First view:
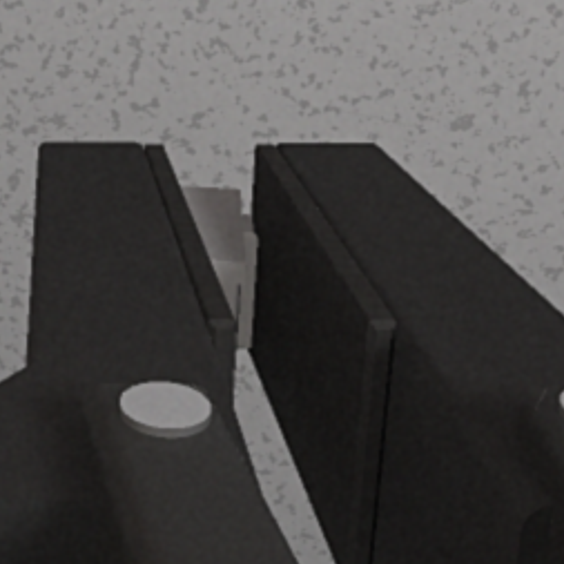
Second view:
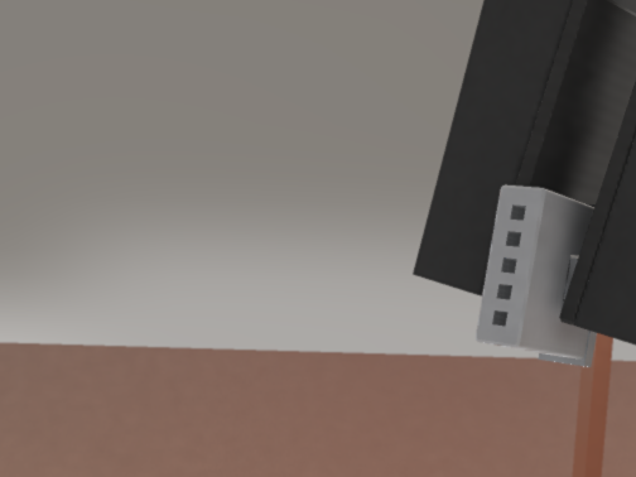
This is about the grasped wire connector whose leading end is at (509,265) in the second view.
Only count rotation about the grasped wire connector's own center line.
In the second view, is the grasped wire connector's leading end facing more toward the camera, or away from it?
toward
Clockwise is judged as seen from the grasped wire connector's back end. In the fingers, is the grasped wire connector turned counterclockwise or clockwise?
clockwise
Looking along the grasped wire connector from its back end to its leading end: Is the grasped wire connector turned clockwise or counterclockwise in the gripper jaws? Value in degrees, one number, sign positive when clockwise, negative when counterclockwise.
9
